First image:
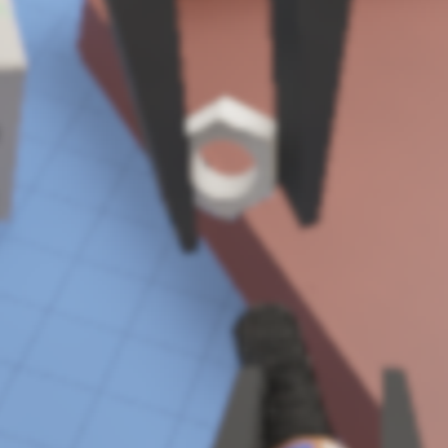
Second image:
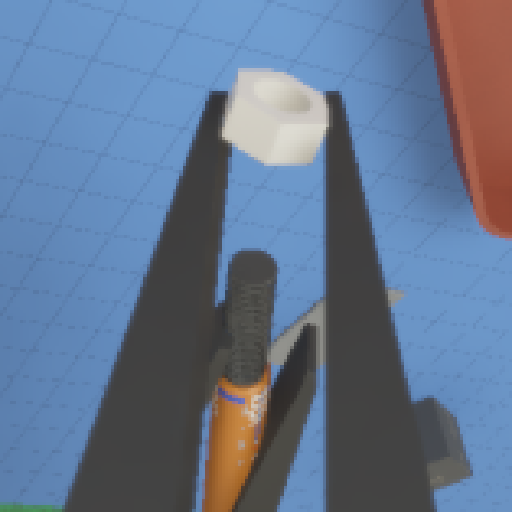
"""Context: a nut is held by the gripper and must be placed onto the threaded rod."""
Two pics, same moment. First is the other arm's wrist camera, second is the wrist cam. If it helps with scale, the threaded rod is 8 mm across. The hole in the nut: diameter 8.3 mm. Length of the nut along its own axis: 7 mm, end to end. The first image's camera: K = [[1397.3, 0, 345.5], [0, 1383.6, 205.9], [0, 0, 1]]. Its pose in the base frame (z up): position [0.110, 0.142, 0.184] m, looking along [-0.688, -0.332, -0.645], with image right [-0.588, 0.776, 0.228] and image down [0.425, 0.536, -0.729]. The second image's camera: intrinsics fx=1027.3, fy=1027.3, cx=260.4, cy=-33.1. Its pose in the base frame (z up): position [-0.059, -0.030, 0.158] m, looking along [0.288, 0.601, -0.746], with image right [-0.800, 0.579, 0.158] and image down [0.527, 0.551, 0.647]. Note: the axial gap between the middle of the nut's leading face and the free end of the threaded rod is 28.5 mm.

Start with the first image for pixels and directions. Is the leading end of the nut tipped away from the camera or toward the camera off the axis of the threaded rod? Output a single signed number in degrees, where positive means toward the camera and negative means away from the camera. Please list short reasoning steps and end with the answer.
Leading end at (223, 169)
10 mm back along its center line: (231, 140)
If it were straight, that would be at (212, 131)
The difference has a component of 12.2 px away from the camera
At about 6.26 px/mm, that's 12.2 / 6.26 = 1.9 mm
Its rear end leans asin(1.9 / 10) = 11° that way, so its leading end points toward the camera
Answer: 11
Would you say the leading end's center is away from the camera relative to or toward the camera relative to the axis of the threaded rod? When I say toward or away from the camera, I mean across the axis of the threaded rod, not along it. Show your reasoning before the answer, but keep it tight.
The first image: leading end at (223, 169), threaded rod at (264, 327)
The second image: leading end at (266, 137), threaded rod at (253, 266)
Let g be the gap along the axis, d the offset away from the first image's camera, and s the offset to the right in the first image
s ≈ 0.5 mm
In the first image it looks 21.2 mm out along the axis: 0.64 g - 0.77 d = 21.2
In the second image it looks 17.0 mm out along the axis: 0.69 g + 0.72 d - 0.1 s = 17.0
Solving: g = 28.6 mm, d = -3.7 mm
Answer: toward
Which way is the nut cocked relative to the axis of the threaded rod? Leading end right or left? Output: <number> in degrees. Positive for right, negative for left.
-12
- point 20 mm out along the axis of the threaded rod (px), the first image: (236, 230)
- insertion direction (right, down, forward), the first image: [0.22, 0.55, -0.81]
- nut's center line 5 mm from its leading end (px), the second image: (278, 107)
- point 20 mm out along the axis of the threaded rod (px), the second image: (263, 167)
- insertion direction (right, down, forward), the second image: [-0.08, 0.86, 0.50]
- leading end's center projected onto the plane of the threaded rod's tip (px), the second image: (251, 285)
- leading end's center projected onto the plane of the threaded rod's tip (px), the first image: (261, 302)
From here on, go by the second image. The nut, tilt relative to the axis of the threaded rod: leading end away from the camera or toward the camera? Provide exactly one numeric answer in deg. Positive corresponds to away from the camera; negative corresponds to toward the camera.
-10
